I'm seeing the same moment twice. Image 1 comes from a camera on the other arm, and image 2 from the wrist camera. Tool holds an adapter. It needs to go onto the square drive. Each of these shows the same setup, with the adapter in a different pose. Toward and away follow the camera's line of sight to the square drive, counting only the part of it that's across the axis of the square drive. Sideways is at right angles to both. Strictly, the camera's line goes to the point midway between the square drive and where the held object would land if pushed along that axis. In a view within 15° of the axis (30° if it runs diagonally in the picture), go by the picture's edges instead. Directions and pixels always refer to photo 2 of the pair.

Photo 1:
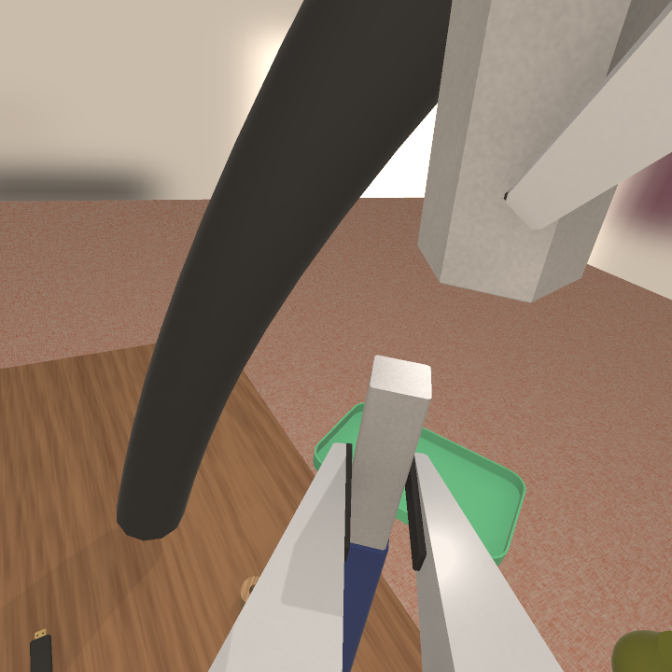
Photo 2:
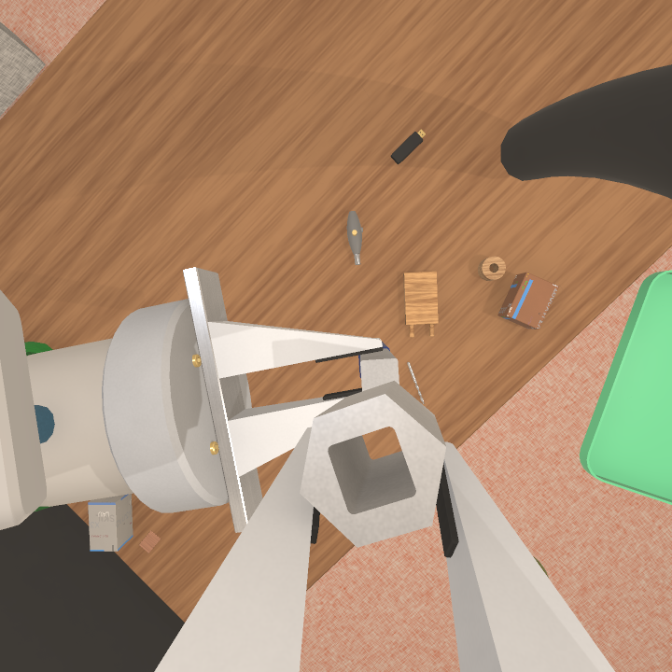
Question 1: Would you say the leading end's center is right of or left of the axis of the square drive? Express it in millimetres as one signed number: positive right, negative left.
+0.1
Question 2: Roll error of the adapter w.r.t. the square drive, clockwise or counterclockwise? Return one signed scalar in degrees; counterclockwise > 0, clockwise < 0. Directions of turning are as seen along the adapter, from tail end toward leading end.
+16
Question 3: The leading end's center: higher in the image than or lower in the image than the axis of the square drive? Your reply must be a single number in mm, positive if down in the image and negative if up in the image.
+10.9
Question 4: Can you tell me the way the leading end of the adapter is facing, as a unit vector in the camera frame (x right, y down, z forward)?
[0.17, 0.04, 0.99]
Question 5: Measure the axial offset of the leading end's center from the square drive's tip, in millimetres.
28.2 mm

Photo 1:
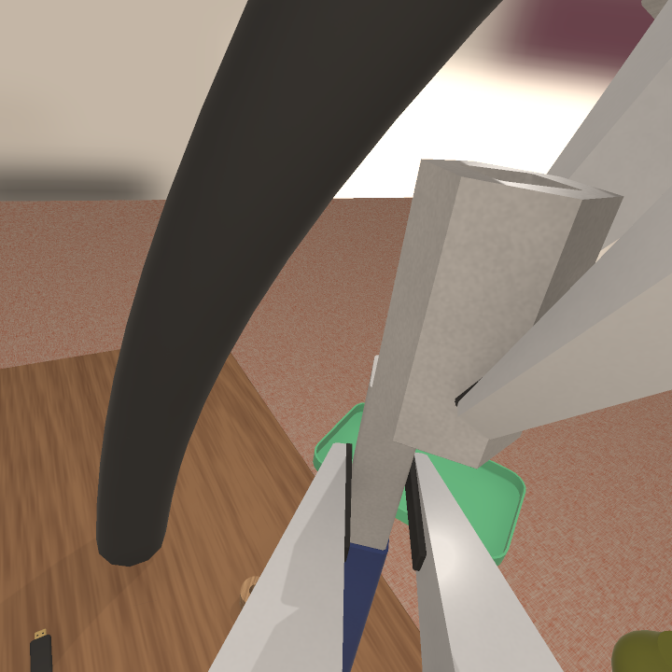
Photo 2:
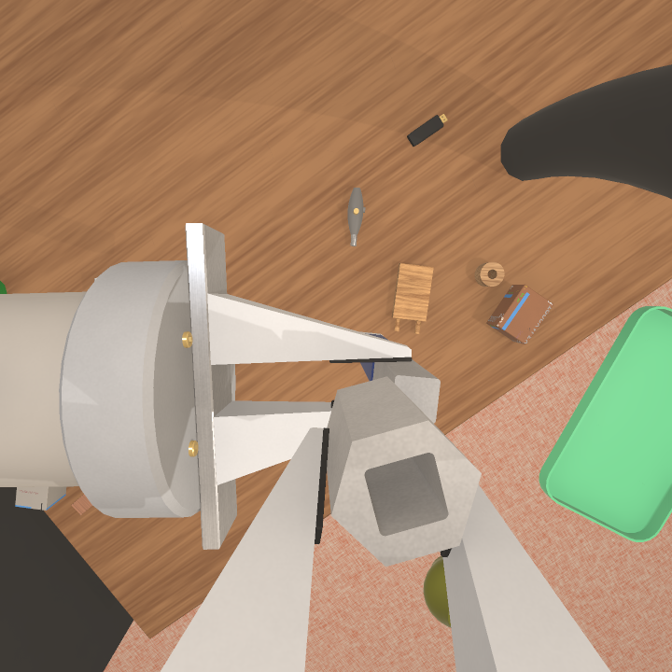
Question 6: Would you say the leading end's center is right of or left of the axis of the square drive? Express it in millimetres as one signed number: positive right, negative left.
-13.7
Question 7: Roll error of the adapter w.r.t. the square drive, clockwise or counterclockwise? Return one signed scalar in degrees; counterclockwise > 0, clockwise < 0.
+20
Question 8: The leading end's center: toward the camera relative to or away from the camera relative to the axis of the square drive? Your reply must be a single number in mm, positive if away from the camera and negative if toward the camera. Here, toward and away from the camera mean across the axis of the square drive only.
0.0
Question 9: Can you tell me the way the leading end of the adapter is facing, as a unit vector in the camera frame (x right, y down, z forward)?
[-0.06, -0.09, 0.99]
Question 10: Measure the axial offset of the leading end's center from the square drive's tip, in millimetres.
0.6 mm

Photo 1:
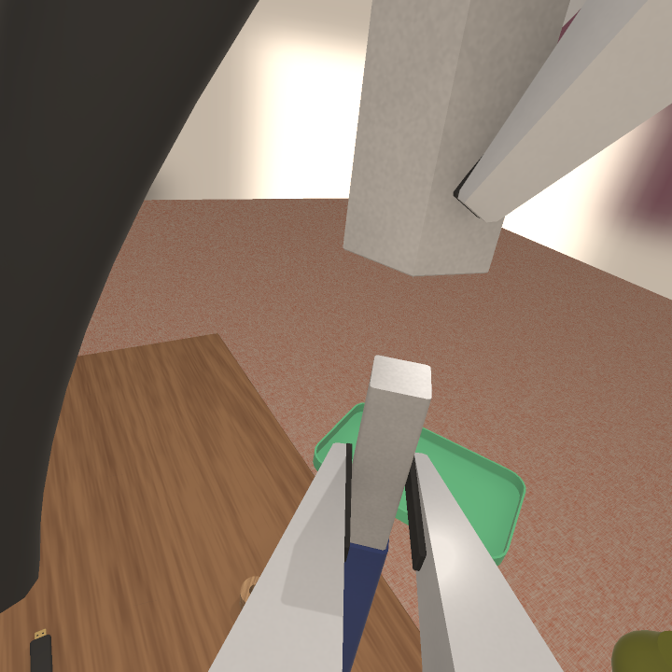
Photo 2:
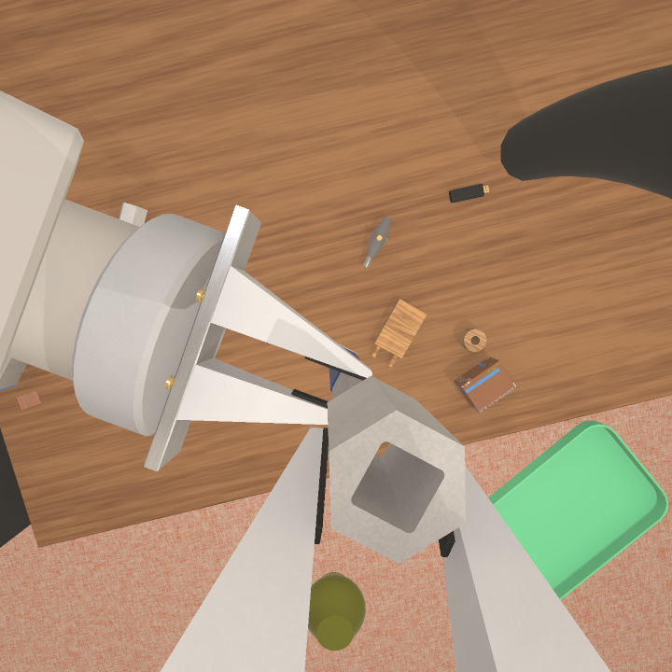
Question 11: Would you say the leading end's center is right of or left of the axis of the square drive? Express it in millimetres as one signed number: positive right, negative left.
+1.5
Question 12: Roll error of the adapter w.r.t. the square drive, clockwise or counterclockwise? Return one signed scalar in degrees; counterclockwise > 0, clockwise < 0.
-1
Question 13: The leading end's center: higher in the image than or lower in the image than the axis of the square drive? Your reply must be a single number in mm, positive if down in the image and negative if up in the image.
-2.9
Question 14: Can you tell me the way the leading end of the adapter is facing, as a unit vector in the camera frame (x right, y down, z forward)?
[-0.03, -0.06, 1.00]
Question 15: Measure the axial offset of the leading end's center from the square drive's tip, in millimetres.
27.9 mm

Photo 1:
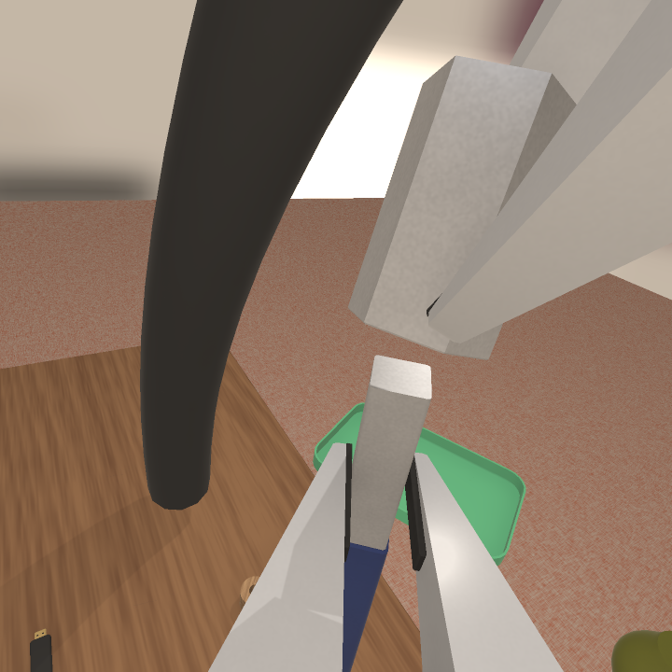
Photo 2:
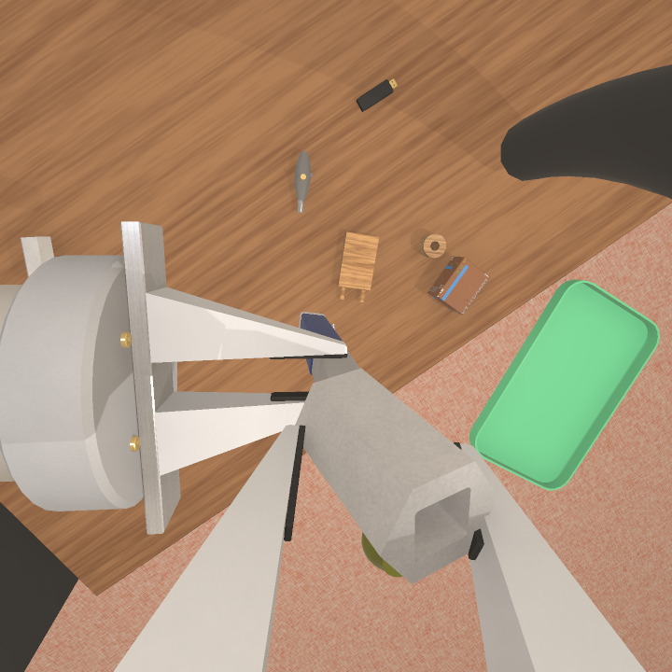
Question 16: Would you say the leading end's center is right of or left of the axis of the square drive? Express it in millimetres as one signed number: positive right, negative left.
-3.6
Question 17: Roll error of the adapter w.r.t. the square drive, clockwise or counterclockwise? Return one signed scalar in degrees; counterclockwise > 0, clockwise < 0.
+15
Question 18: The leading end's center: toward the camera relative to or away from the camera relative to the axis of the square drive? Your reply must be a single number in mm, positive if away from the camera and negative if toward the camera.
-2.1
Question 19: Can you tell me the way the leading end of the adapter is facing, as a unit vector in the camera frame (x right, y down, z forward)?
[-0.45, -0.34, 0.83]
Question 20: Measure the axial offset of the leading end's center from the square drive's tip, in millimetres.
12.8 mm

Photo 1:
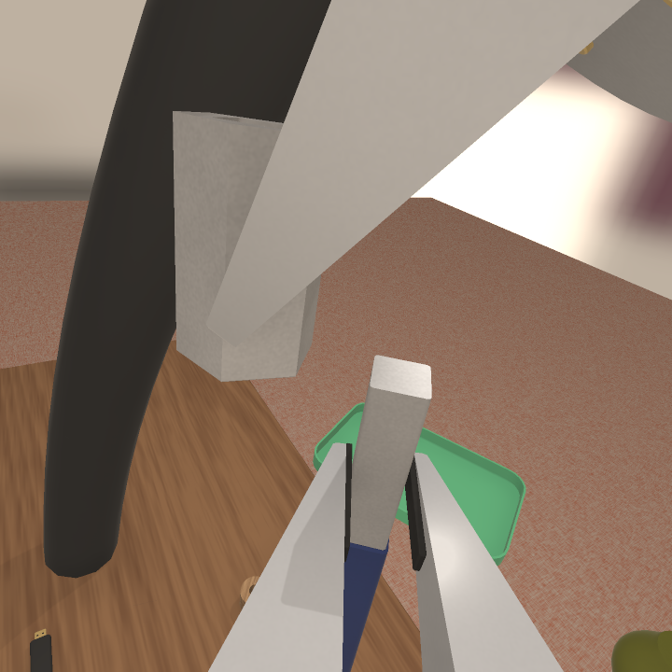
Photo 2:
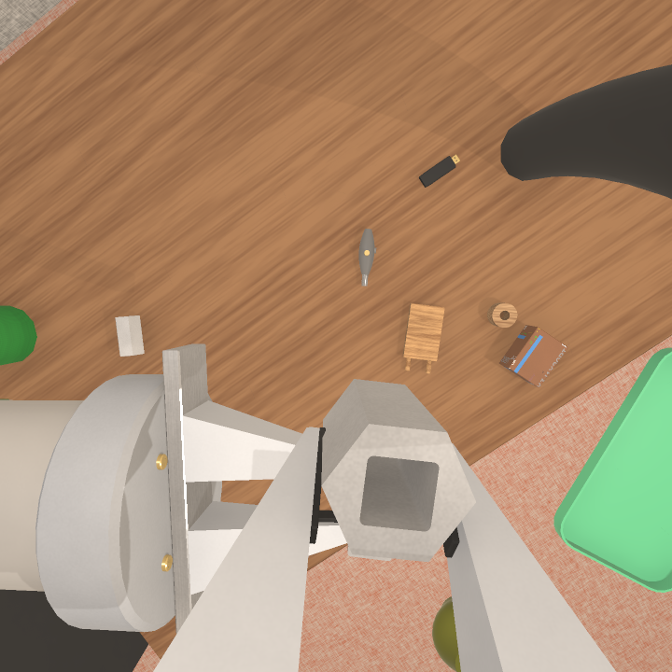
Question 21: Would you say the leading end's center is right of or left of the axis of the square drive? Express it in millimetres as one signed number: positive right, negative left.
+3.7
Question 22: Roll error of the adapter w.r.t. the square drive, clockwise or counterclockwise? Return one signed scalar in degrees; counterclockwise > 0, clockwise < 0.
-1
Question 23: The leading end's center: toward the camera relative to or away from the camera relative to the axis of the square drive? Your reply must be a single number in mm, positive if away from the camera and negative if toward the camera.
-32.9
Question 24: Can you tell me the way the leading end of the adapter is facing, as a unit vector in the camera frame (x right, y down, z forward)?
[-0.02, -0.09, 1.00]
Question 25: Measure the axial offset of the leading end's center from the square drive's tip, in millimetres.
1.0 mm

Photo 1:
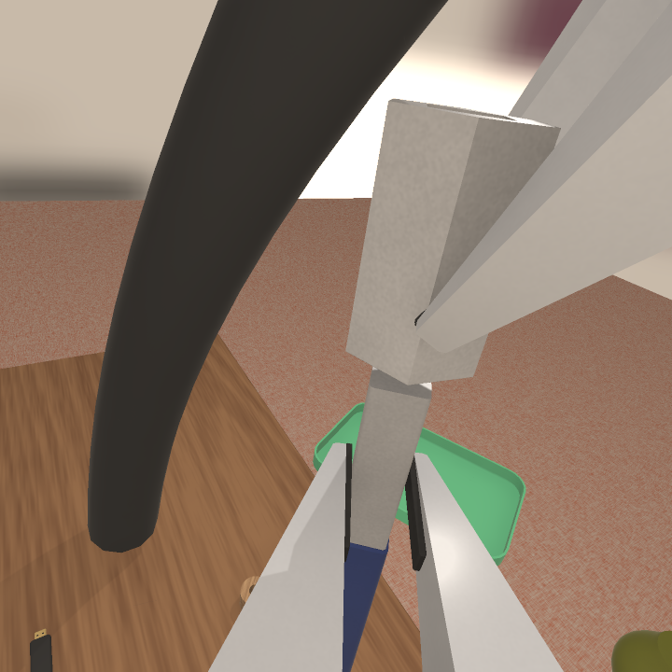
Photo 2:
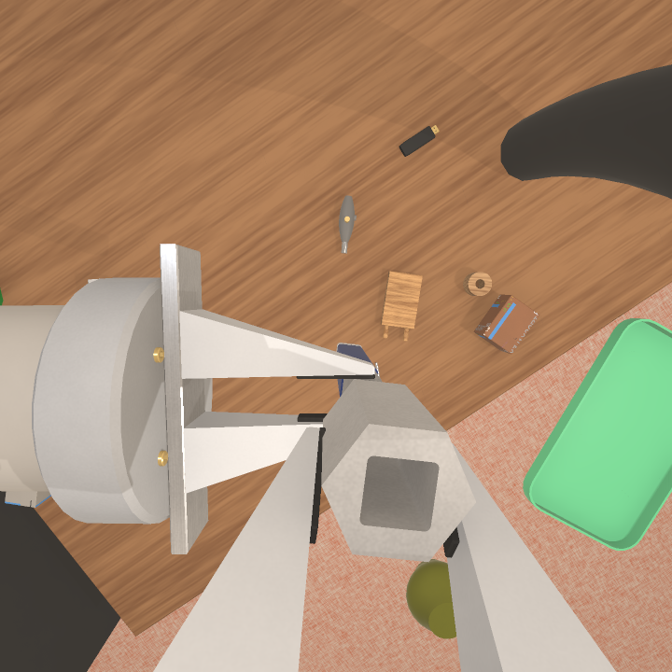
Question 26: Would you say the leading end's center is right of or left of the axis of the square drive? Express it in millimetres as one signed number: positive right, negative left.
0.0
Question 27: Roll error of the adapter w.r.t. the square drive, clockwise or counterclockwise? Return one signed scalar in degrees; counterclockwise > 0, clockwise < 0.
0
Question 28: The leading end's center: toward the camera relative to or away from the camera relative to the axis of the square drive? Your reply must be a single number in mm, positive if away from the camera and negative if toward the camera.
0.0
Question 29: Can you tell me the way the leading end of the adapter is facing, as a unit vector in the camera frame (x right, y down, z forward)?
[-0.02, -0.09, 1.00]
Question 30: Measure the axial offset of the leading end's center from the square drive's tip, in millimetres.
7.4 mm
